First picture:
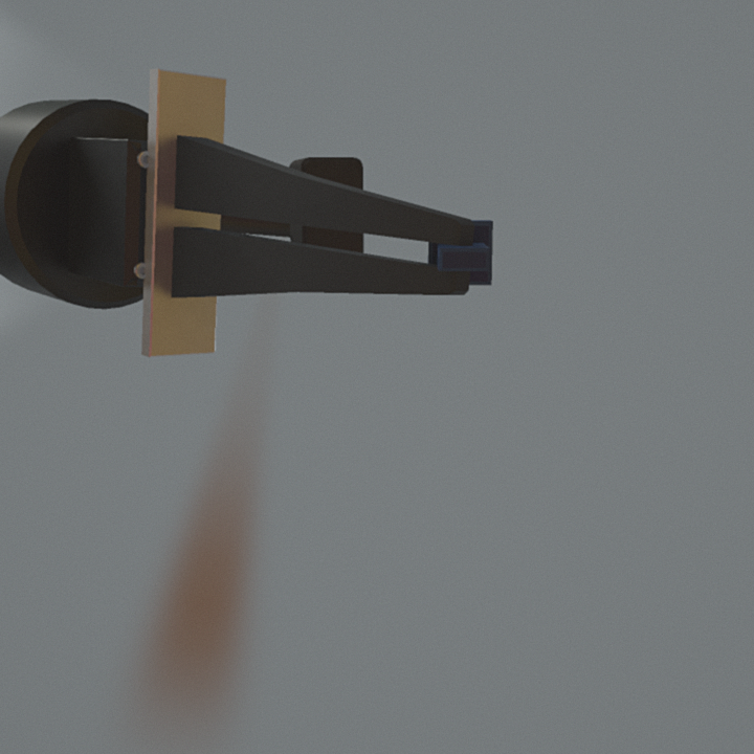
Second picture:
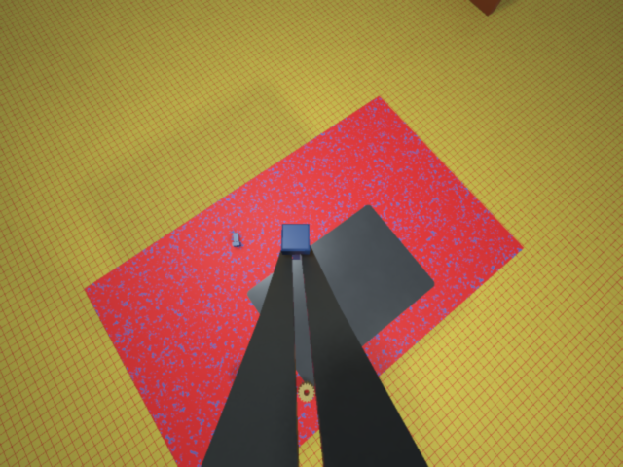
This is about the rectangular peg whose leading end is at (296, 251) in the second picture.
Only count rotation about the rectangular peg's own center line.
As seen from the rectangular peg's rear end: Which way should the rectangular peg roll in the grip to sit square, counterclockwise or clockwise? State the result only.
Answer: counterclockwise
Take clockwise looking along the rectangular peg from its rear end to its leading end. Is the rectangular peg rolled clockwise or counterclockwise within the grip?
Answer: clockwise
